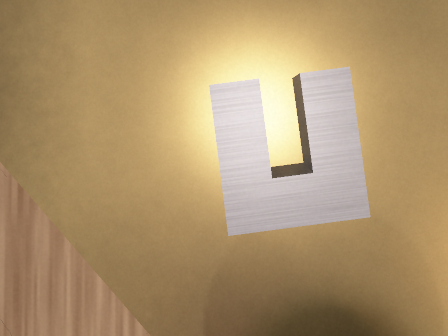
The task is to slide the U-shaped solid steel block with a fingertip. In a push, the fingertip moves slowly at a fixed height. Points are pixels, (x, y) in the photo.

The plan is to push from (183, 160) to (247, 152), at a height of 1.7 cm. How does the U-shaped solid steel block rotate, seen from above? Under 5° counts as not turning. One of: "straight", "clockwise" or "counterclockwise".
straight
